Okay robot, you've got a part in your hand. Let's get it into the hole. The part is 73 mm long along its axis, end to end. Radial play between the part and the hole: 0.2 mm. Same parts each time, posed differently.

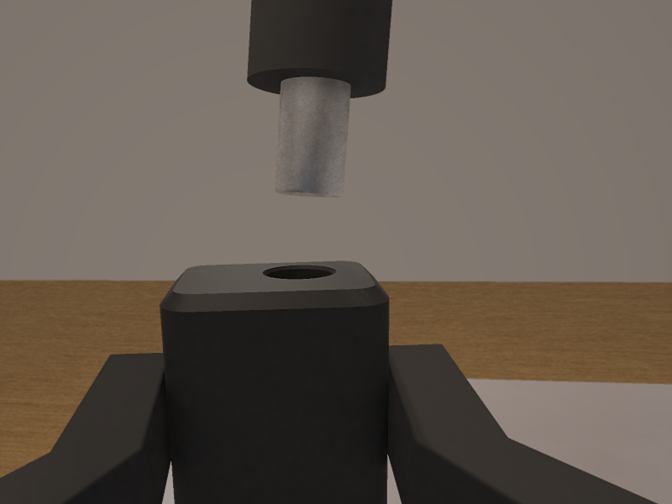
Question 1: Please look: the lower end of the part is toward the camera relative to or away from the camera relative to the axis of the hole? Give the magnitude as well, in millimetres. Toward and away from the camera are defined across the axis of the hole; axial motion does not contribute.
toward, 3.7 mm
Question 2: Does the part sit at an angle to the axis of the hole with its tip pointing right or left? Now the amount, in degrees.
left, 5.0°
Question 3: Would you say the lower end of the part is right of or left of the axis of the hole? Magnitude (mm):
right, 1.6 mm
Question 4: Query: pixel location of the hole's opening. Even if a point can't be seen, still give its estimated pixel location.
(299, 271)

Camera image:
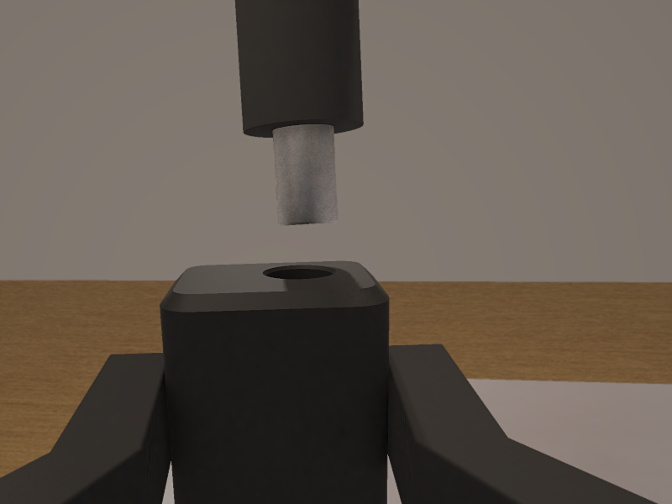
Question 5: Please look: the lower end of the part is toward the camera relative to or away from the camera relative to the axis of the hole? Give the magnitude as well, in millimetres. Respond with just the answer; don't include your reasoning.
away, 9.6 mm
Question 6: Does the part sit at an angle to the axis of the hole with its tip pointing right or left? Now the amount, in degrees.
right, 1.9°
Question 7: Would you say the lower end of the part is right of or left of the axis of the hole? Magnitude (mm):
right, 1.5 mm
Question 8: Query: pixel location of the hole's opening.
(299, 271)

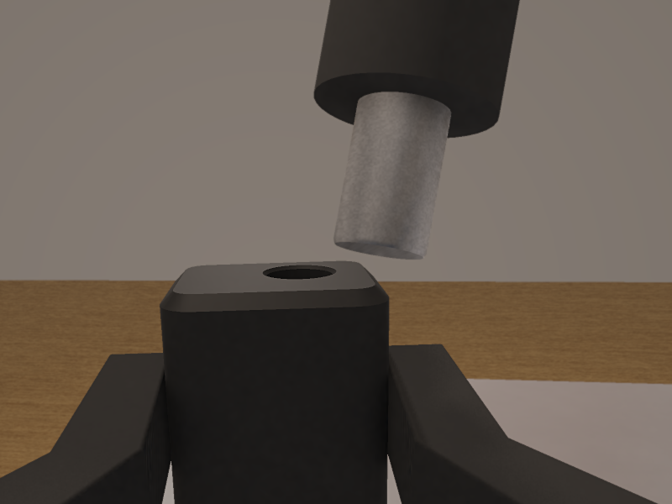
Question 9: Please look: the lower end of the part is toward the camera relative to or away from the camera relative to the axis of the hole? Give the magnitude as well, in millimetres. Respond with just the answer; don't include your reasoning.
toward, 30.1 mm
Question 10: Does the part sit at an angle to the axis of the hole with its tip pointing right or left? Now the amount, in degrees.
left, 10.7°
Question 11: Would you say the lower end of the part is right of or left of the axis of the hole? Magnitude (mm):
right, 10.0 mm
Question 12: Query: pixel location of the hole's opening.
(299, 271)

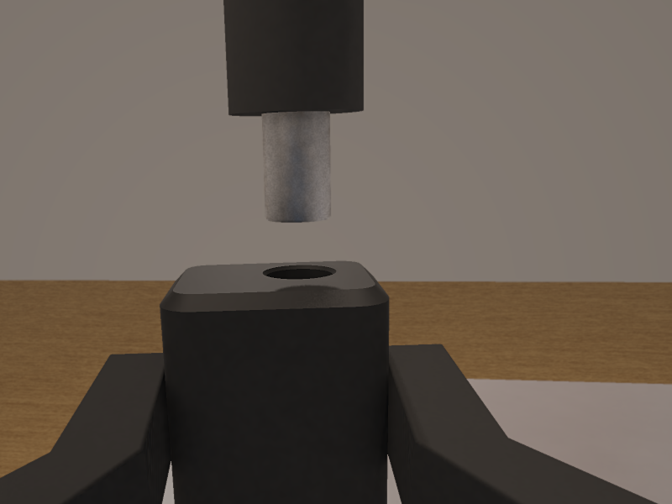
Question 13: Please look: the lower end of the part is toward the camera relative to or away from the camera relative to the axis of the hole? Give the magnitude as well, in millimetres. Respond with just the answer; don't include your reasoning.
0.0 mm
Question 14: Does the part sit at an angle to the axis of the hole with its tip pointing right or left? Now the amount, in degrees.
0.0°
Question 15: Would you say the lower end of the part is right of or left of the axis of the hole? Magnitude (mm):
0.0 mm
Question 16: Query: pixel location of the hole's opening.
(299, 271)

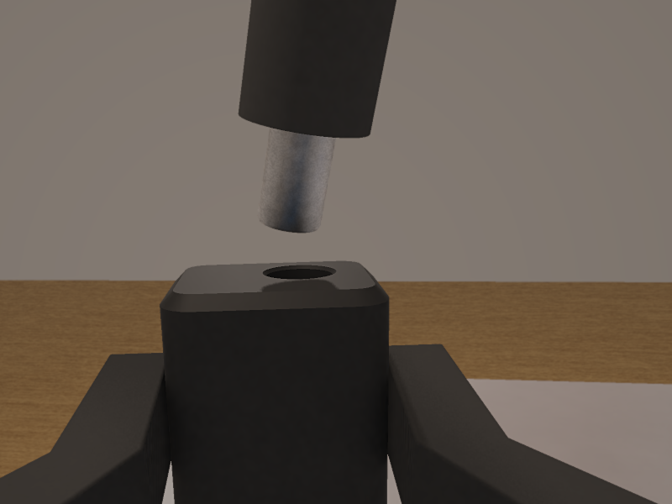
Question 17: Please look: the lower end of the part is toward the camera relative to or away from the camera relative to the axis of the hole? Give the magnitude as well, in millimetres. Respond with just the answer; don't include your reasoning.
away, 3.4 mm
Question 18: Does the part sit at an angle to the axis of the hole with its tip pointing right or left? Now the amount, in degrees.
left, 10.0°
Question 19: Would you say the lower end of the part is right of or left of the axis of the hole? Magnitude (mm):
left, 1.5 mm
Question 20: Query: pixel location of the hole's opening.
(299, 271)
